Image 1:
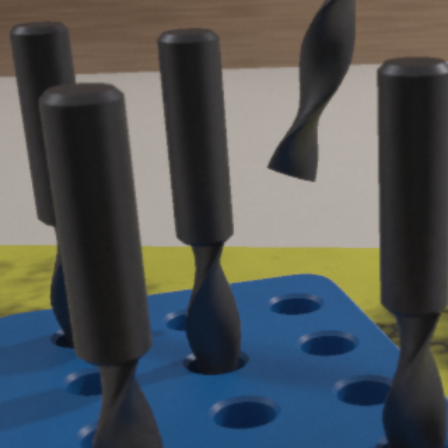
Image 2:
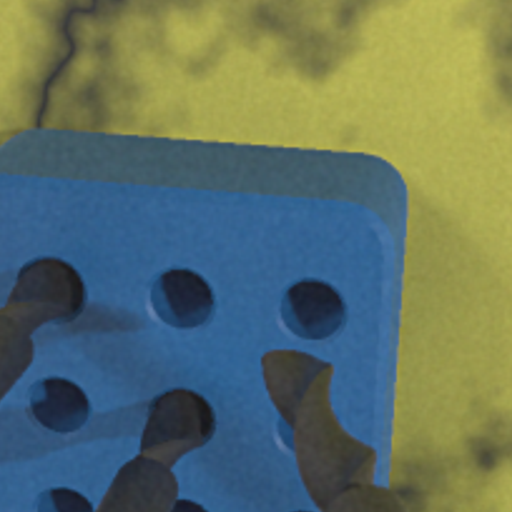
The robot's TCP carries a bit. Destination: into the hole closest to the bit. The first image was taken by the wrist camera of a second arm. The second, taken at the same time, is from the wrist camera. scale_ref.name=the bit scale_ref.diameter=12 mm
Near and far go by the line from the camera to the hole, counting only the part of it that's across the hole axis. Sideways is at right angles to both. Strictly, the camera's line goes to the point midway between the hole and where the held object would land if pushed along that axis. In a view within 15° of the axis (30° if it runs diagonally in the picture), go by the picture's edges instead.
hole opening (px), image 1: (295, 303)
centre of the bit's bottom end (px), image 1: (291, 174)
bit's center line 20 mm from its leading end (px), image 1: (315, 91)
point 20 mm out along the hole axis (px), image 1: (291, 225)
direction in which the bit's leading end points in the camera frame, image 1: [-0.30, 0.90, 0.32]
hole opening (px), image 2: (311, 312)
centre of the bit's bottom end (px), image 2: (294, 364)
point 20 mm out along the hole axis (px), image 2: (296, 351)
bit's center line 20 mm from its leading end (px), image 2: (317, 417)
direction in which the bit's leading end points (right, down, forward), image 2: [-0.23, -0.47, 0.85]
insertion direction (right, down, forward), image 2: [0.10, -0.45, 0.89]
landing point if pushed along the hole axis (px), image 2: (318, 300)
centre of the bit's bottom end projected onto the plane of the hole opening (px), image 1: (297, 299)

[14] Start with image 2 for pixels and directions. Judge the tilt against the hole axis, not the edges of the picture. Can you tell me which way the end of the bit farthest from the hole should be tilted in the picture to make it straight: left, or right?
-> Left

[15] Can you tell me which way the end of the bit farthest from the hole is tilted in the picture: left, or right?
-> Right

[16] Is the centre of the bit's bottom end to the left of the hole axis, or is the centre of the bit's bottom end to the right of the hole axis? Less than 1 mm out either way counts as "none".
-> none

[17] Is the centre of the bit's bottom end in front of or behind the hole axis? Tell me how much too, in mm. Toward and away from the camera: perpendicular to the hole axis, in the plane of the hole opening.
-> 2.9 mm in front

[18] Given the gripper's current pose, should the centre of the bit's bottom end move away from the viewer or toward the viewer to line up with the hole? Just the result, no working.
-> away

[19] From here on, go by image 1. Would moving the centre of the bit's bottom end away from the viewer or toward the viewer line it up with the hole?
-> toward

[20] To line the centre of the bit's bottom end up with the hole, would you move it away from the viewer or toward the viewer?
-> toward
